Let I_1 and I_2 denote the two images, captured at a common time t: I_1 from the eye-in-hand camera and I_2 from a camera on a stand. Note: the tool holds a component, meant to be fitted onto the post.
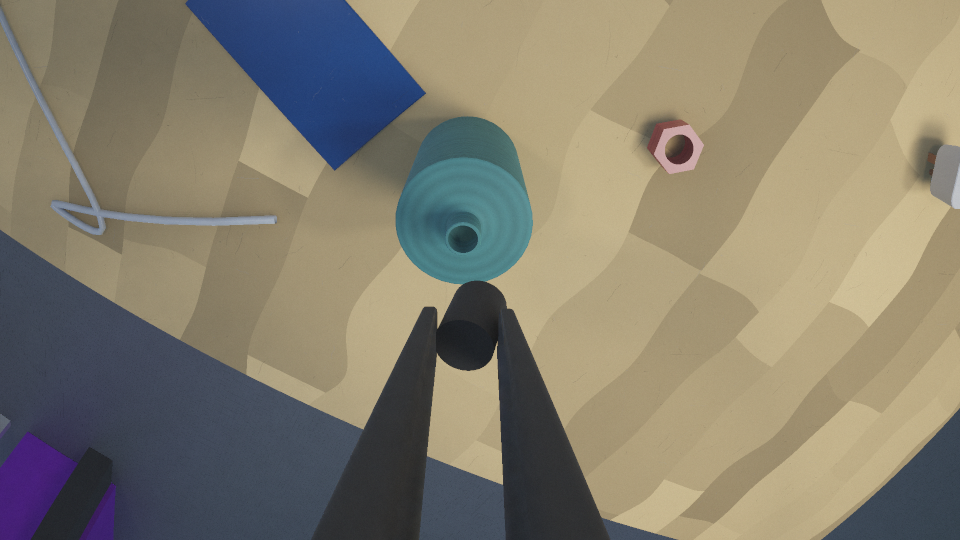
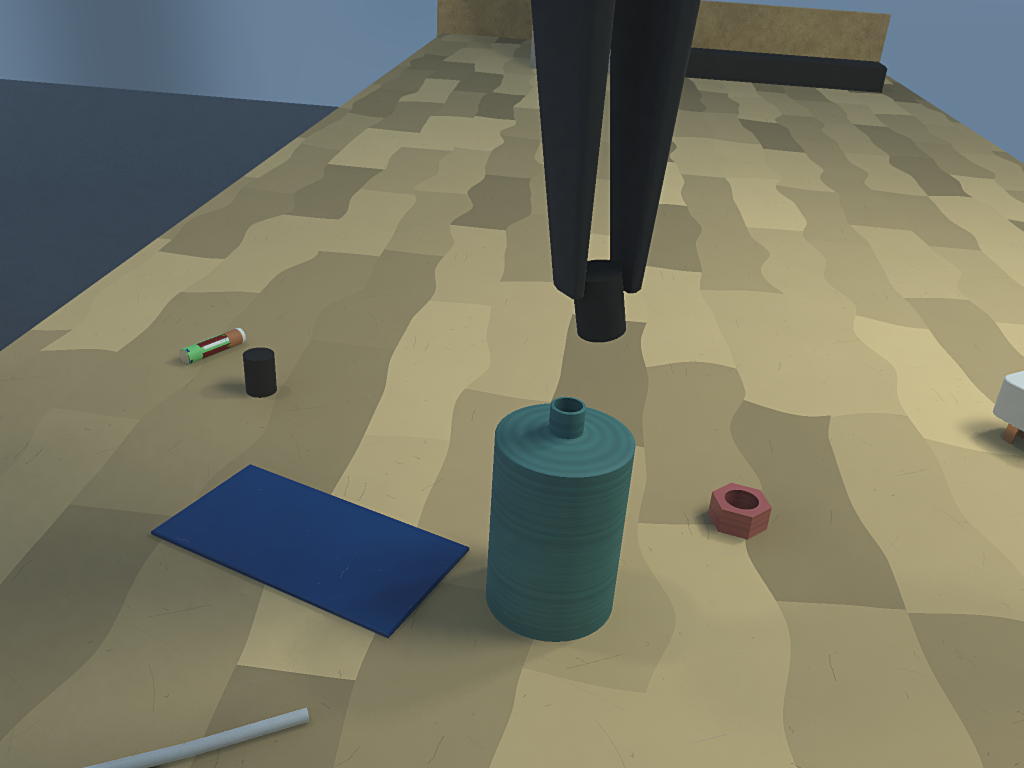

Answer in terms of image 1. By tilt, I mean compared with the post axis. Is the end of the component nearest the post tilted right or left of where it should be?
right

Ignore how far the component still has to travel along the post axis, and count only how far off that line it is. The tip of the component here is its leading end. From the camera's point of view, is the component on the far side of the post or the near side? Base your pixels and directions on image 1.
The far side

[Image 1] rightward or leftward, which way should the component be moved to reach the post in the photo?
leftward

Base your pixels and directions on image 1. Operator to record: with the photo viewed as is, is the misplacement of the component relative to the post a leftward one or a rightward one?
Rightward
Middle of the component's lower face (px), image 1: (479, 304)
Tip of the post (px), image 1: (462, 239)
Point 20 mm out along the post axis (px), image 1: (461, 263)
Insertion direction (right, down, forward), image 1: [0.00, -0.46, 0.89]
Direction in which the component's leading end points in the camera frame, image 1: [0.20, -0.44, 0.87]
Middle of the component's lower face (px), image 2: (601, 330)
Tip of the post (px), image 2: (568, 405)
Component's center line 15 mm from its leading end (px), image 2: (598, 294)
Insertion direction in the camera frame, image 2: [-0.06, 0.88, 0.47]
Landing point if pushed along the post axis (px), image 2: (592, 411)
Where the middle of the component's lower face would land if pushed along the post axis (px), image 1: (479, 257)

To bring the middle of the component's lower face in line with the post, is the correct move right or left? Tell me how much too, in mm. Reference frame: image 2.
Left, 9.5 mm

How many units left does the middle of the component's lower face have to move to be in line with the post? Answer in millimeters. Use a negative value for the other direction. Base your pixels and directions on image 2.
+9.5
